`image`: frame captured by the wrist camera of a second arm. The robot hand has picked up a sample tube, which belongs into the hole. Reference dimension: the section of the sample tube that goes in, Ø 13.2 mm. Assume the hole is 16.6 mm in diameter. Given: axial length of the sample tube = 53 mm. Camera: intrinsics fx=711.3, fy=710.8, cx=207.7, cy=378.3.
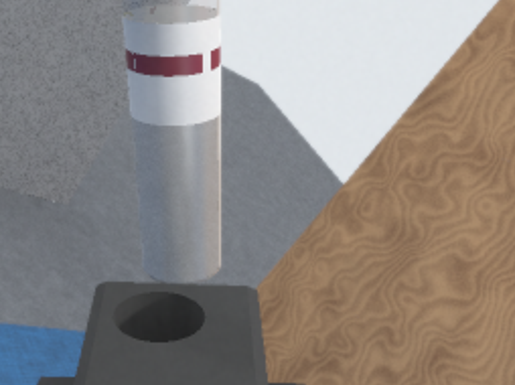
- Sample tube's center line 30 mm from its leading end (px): (174, 82)
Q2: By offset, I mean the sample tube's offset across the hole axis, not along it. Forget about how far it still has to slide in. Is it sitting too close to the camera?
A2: Yes
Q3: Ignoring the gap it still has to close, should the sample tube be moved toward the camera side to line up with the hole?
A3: No
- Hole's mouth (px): (159, 315)
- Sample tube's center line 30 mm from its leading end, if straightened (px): (186, 83)
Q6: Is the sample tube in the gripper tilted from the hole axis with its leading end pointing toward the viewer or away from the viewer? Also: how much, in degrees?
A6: Toward, 1.0°
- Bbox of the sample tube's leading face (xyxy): [147, 252, 217, 285]
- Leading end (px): (182, 268)
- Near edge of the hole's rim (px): (158, 342)
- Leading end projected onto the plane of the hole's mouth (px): (181, 321)
